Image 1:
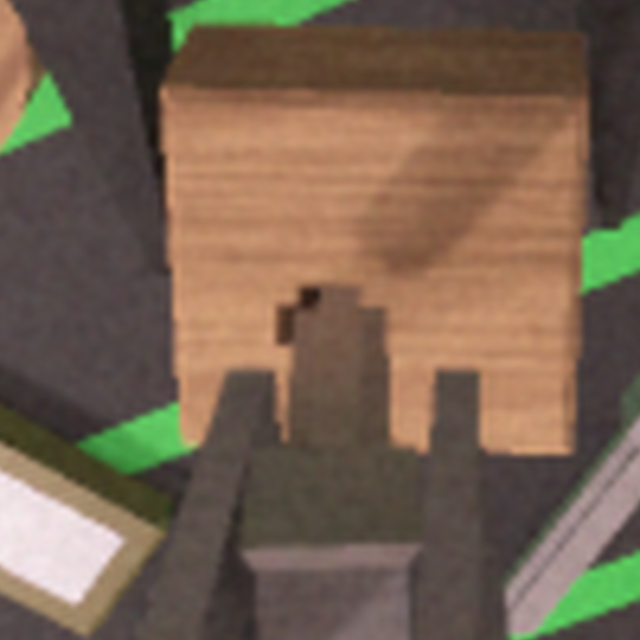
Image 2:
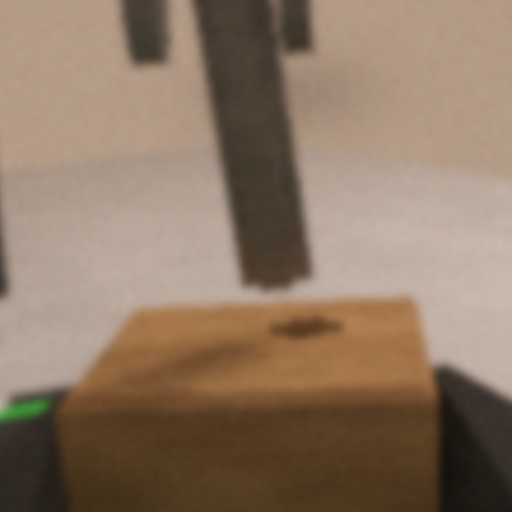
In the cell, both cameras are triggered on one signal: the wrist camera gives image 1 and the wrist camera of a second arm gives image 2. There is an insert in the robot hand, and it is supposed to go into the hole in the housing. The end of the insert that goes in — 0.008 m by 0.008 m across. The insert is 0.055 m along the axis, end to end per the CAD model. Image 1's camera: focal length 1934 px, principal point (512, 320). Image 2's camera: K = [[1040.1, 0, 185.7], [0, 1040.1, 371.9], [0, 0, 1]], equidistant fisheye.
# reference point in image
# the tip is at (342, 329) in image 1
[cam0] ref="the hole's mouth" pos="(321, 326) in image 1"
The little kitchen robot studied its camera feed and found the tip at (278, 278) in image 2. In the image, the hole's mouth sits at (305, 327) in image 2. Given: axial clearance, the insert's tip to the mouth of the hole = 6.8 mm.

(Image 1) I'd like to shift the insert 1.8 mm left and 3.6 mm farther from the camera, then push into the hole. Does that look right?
No. Tilt the insert's tail end 3° left and 8° farther from the camera, pivoting on its tip. Then make that move, and slide it straight in.
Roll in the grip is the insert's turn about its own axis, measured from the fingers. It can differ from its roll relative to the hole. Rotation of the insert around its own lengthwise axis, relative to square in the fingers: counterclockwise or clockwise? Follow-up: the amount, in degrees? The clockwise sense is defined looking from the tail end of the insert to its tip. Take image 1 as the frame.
0°
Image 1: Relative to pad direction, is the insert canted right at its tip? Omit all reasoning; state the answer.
No
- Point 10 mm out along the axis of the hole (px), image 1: (311, 378)
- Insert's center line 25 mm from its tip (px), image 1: (339, 440)
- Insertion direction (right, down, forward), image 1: [0.00, -0.45, 0.89]
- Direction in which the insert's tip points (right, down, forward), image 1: [-0.07, -0.34, 0.94]
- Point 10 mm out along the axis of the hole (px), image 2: (300, 243)
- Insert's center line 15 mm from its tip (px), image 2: (257, 148)
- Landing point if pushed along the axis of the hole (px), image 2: (282, 336)
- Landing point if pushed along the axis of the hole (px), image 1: (347, 295)
